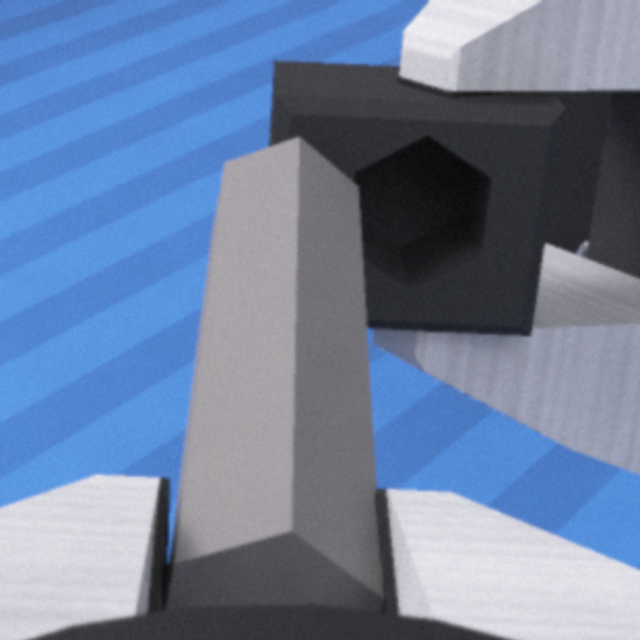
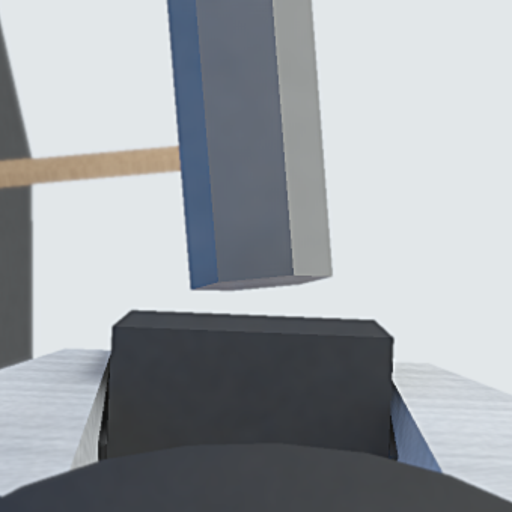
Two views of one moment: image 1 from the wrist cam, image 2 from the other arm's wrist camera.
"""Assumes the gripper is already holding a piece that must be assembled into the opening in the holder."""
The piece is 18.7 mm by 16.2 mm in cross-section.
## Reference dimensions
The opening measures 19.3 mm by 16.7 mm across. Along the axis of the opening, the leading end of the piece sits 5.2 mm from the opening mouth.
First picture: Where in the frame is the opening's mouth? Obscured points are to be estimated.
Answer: [419, 214]

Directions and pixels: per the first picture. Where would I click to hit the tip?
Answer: [283, 211]

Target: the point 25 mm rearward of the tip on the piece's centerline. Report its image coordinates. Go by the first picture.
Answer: [280, 300]

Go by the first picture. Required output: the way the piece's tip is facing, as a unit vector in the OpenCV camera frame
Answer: [0.07, -0.58, 0.81]

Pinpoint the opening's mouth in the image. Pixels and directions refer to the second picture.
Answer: [258, 319]

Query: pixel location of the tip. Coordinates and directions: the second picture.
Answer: [261, 283]

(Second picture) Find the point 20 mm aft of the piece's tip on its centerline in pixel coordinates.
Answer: [248, 128]

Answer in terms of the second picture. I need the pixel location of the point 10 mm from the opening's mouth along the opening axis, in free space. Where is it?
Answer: [261, 232]

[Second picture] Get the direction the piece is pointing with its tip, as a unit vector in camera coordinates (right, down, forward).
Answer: [0.08, 1.00, 0.04]

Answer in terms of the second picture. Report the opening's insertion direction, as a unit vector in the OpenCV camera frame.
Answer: [-0.04, 1.00, 0.07]

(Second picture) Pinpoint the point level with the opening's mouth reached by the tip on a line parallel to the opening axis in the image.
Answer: [259, 323]

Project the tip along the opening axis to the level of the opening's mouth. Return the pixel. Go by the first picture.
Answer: [283, 200]

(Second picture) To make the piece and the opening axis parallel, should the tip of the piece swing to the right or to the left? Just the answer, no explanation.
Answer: left

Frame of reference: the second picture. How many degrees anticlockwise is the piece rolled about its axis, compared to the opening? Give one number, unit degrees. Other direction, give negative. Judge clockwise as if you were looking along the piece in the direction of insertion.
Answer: -7.3

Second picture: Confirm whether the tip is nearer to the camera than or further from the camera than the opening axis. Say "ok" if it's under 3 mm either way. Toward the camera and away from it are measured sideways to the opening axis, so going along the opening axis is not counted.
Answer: further

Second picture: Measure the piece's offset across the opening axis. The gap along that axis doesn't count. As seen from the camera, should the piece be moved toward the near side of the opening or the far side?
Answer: near

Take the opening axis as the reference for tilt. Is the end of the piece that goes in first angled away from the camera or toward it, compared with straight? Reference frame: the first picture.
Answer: toward

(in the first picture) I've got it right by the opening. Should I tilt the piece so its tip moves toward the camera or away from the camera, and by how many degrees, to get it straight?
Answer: Tip away from the camera, 6.4°
